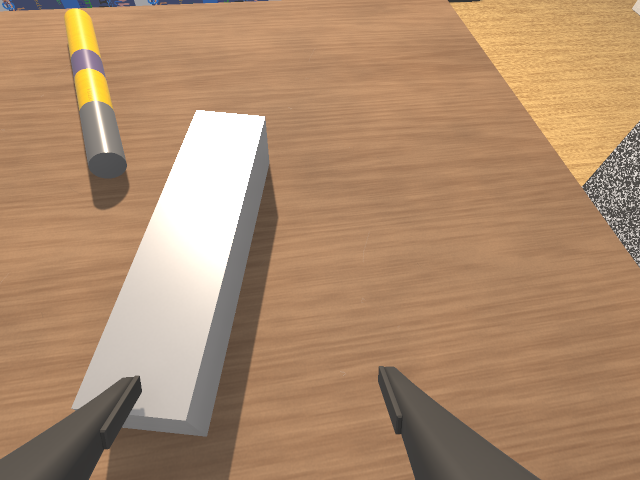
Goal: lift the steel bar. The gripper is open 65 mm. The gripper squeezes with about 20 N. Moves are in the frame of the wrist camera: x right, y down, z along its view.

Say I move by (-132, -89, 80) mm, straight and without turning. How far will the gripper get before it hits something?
About 64 mm

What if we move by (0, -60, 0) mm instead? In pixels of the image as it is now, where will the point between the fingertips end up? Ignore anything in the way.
(261, 161)

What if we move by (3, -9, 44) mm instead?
(286, 314)

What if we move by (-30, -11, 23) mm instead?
(182, 321)

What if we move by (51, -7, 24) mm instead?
(424, 331)

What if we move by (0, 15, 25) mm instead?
(272, 398)

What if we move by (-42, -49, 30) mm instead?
(156, 210)

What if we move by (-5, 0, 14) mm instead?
(253, 362)
